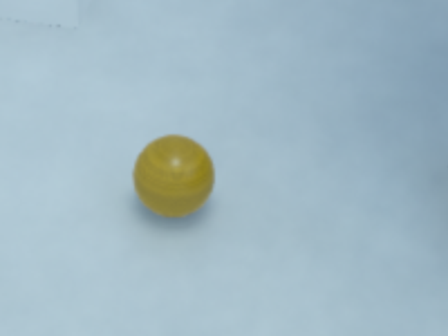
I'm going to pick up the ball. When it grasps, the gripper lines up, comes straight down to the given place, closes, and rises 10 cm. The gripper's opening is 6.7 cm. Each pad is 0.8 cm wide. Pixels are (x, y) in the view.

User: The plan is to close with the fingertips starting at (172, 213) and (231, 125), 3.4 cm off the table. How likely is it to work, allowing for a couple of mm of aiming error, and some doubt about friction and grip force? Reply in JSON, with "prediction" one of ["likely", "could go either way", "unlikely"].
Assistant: {"prediction": "unlikely"}
